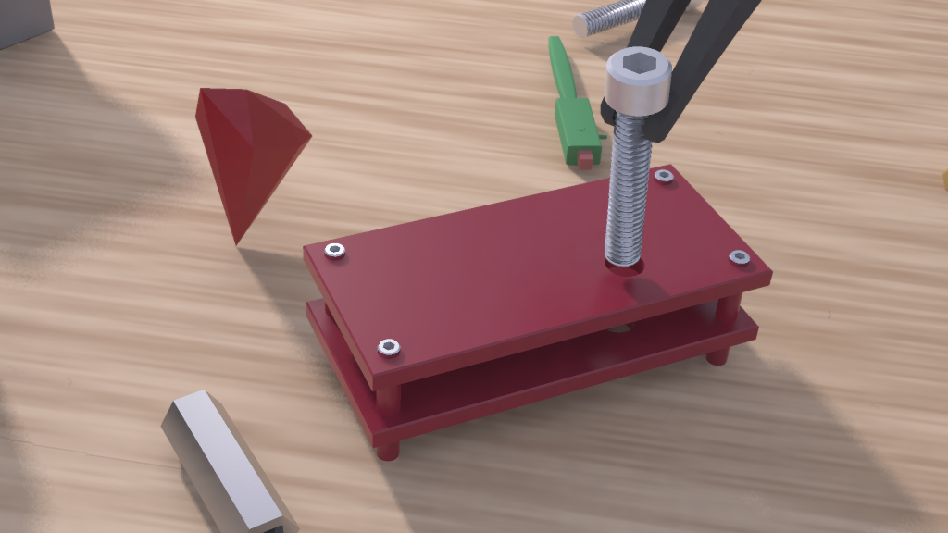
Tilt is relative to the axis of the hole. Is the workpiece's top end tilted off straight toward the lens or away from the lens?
Toward the lens, 6 degrees.

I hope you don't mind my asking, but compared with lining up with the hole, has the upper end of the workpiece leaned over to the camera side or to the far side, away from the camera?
Camera side

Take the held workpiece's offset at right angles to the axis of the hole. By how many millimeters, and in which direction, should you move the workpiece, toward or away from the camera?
2.0 mm away from the camera

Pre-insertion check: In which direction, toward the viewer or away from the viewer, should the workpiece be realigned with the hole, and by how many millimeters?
Away from the viewer, 2.0 mm

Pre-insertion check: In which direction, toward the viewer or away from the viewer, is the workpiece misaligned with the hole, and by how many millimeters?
Toward the viewer, 2.0 mm

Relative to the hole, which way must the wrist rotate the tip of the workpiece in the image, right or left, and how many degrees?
Left, 3 degrees

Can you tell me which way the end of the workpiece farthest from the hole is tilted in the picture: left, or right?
Left

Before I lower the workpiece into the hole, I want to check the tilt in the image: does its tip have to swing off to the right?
No

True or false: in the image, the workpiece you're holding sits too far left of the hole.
True

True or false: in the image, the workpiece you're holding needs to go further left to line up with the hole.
False
